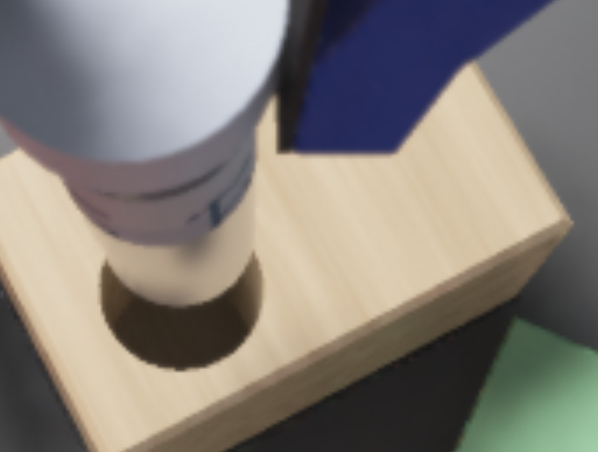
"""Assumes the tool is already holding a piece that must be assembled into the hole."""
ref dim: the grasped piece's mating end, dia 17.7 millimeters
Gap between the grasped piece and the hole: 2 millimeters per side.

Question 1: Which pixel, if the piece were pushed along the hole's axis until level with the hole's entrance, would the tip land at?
(178, 287)
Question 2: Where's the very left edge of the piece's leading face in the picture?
(109, 231)
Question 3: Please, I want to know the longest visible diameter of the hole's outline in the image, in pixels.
165 px
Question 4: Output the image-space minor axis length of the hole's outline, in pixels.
161 px
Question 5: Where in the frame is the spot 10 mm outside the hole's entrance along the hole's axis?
(181, 272)
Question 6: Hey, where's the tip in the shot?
(178, 230)
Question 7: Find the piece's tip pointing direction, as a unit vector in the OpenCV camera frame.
[0.06, 0.17, 0.98]
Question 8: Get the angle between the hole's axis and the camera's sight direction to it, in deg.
12 degrees
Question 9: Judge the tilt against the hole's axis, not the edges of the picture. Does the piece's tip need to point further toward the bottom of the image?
Yes
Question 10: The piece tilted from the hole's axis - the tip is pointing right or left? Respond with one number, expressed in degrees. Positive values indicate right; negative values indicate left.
2
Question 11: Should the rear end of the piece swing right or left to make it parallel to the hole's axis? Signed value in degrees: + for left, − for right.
-2
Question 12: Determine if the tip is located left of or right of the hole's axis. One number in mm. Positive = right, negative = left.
-0.4
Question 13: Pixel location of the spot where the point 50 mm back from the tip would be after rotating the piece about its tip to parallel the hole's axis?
(179, 100)
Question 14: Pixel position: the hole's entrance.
(181, 288)
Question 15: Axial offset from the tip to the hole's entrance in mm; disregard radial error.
Unclear when looking along the axis: about 22 to 49 mm. A side view would settle it.
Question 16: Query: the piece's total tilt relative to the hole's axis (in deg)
6 degrees
